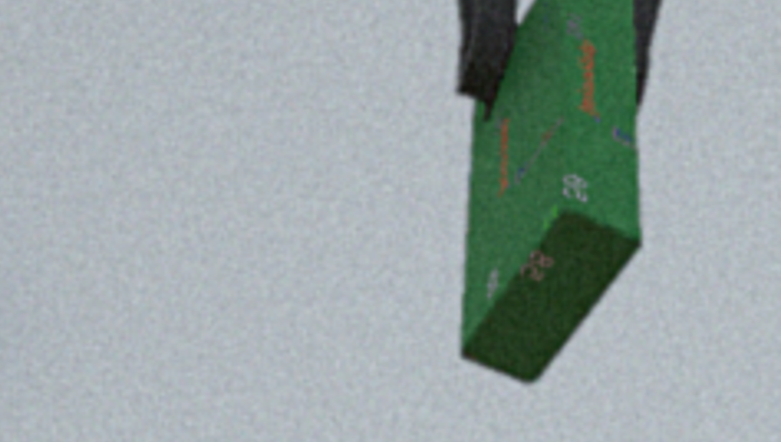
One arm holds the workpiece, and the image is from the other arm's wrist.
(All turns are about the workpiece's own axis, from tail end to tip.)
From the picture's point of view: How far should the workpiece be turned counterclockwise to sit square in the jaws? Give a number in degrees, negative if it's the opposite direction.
12
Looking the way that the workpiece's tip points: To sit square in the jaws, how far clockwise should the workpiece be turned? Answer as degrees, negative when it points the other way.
12
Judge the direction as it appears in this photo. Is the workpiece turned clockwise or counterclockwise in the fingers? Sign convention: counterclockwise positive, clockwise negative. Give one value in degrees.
-12
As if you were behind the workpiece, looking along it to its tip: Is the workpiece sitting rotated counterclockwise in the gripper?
Yes
